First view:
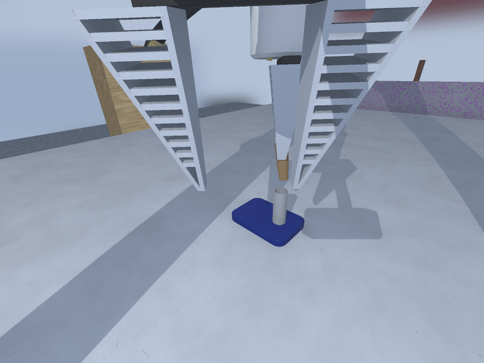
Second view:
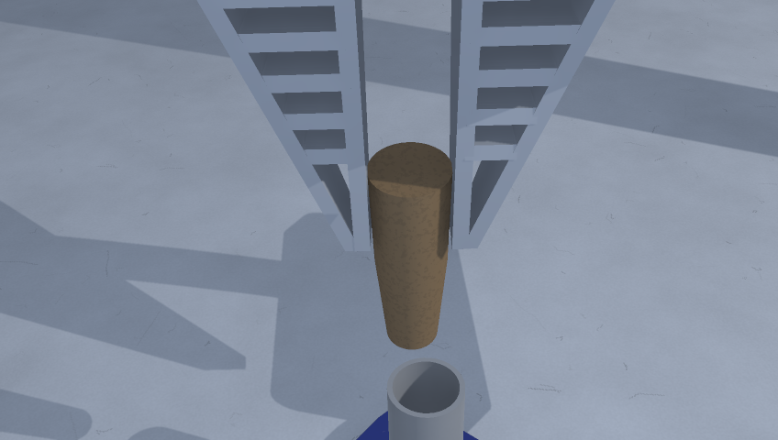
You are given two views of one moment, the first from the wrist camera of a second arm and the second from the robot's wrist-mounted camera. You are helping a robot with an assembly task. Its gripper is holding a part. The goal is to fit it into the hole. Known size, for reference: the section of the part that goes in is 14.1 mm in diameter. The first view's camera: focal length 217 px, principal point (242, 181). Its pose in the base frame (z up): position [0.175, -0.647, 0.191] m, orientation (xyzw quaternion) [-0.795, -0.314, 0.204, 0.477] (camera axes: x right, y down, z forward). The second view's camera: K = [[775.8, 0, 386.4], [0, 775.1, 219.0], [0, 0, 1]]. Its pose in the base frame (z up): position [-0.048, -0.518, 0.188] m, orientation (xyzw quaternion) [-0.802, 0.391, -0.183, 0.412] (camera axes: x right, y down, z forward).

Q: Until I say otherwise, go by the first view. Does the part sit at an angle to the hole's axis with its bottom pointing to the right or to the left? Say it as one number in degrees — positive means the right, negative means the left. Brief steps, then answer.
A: Bottom at (283, 178)
20 mm back along its center line: (282, 163)
If it were straight, that would be at (284, 163)
The difference has a component of 2.2 px to the left
At about 0.87 px/mm, that's 2.2 / 0.87 = 2.5 mm
Its tail end leans asin(2.5 / 20) = 7° that way, so its bottom points to the right
=> +7

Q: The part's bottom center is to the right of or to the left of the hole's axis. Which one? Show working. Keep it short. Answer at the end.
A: Bottom at (283, 178), hole at (280, 190)
Gap along the axis ≈ 15.0 mm
Pushed straight in, it lands at (282, 189)
Its miss has a component of 2.0 px to the right
Scale that way ≈ 0.82 px/mm
Offset = 2.0 / 0.82 = 2.4 mm
=> right

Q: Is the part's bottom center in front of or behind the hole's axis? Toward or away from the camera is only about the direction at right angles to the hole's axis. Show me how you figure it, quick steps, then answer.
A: The first view: bottom at (283, 178), hole at (280, 190)
The second view: bottom at (412, 329), hole at (426, 386)
Let g be the gap along the axis, d the offset away from the first view's camera, and s the offset to the right in the first view
s ≈ 2.4 mm
In the first view it looks 14.6 mm out along the axis: 0.87 g + 0.5 d = 14.6
In the second view it looks -3.0 mm across the axis (right is positive): -1.0 d + 0.07 s = -3.0
Solving: g = 15.0 mm, d = 3.2 mm
=> behind
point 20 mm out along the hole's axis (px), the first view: (281, 176)
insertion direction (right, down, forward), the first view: [0.02, 0.89, 0.46]
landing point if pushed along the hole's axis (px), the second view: (412, 377)

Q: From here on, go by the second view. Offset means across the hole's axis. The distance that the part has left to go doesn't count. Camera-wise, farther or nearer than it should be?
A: Farther

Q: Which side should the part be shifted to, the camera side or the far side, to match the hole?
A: The camera side, 2.7 mm.
